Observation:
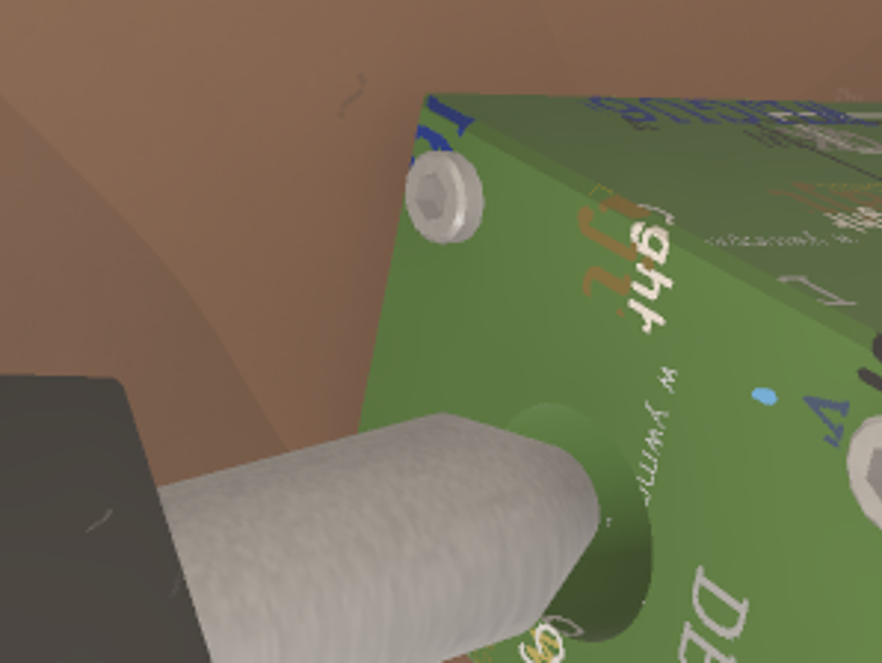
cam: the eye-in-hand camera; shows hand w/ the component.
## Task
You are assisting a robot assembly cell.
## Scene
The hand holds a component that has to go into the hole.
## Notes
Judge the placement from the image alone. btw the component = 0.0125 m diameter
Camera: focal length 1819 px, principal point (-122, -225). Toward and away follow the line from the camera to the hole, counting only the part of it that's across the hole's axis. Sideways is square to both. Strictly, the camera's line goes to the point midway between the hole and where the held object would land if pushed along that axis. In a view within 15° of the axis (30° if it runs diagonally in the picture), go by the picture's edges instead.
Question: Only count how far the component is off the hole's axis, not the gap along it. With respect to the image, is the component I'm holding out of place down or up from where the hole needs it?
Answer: up

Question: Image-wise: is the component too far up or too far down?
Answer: Too far up

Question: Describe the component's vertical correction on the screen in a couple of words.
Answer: Move it down

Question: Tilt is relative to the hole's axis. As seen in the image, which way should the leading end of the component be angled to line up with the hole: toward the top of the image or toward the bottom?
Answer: bottom

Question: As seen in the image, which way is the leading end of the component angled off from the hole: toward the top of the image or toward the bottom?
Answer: top

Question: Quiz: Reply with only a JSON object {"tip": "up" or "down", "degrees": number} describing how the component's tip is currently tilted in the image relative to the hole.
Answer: {"tip": "up", "degrees": 8}

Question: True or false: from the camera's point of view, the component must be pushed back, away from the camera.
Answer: True
